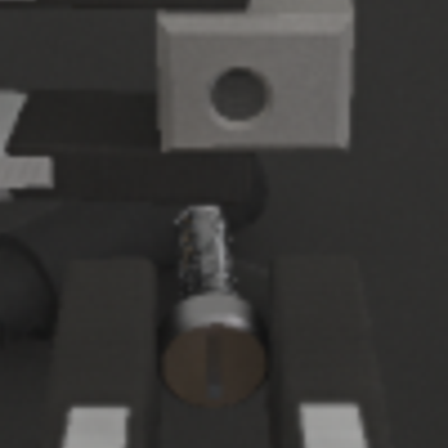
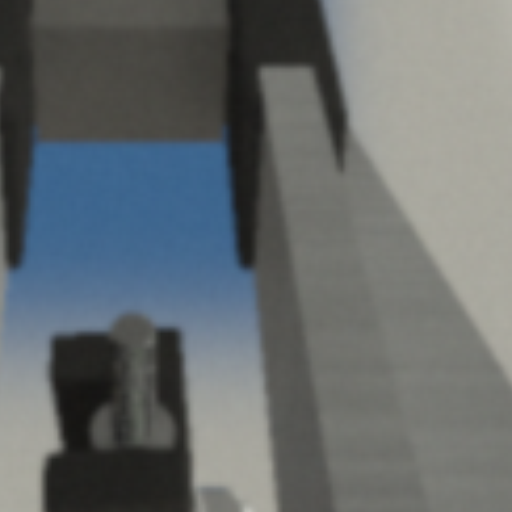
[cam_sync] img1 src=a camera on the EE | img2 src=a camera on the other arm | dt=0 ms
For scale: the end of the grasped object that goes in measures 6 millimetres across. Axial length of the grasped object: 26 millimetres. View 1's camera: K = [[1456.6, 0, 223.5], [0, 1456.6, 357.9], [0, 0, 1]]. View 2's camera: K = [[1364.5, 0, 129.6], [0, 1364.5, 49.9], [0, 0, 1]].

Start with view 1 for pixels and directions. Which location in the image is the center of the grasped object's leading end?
(201, 226)

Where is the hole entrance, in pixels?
(239, 99)

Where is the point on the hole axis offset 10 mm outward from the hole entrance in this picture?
(240, 134)

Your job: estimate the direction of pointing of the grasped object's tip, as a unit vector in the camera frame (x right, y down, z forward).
[-0.06, -0.59, 0.81]

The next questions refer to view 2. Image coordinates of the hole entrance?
(120, 91)

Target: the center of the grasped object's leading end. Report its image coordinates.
(133, 329)

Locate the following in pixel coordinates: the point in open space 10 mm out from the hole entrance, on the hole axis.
(120, 156)

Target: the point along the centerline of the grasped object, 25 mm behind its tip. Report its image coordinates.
(132, 442)

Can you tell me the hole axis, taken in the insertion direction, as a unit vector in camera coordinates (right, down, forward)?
[0.00, -0.79, -0.61]

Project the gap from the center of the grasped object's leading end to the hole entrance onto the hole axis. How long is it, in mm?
35.2 mm

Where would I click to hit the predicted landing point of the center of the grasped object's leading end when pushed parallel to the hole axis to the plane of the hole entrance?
(133, 119)

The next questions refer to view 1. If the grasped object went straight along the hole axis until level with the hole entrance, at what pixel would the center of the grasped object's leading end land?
(201, 89)

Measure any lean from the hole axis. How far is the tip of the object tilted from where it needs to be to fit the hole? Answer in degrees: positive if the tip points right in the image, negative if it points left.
-3°

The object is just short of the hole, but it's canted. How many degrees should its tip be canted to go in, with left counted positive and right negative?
-3°

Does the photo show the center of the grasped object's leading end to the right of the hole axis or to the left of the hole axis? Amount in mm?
left, 4.9 mm

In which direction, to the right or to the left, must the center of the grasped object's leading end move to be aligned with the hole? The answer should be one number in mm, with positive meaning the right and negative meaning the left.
4.9

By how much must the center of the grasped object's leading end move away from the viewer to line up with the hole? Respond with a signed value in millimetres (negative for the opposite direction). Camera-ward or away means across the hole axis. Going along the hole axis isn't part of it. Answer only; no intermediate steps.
1.6

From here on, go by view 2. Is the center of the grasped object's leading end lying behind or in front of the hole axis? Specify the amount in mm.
in front, 4.9 mm

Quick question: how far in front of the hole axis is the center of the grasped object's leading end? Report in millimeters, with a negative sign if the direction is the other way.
4.9
